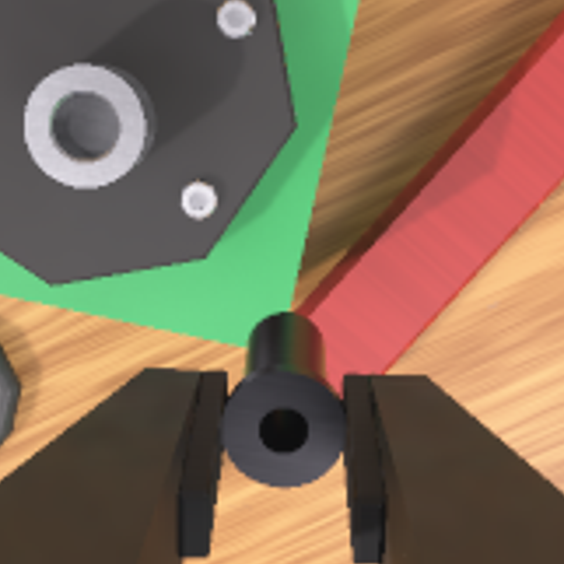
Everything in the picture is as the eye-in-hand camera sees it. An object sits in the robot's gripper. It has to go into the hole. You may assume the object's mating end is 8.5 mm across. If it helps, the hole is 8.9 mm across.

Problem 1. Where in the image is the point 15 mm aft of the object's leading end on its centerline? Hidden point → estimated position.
(284, 400)

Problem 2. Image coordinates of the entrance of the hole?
(84, 127)

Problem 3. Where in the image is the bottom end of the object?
(285, 349)

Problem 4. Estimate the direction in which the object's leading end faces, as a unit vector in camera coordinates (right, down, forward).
[0.03, -0.30, 0.95]

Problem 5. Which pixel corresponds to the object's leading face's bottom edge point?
(285, 386)

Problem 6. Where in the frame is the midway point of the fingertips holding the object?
(284, 398)

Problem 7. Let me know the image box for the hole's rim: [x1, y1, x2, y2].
[51, 93, 117, 159]

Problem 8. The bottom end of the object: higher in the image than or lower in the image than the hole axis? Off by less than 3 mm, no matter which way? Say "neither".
Lower

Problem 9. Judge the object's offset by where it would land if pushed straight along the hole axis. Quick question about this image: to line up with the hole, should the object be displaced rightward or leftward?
It should be displaced leftward.

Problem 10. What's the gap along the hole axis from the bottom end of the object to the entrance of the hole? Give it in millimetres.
Unclear when looking along the axis: about 29 to 47 mm. A look from the side would settle it.

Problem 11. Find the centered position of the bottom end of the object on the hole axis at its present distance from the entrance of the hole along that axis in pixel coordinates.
(24, 147)

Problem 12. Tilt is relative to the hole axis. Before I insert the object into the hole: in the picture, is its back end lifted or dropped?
Dropped

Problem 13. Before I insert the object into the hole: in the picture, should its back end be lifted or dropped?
Lifted
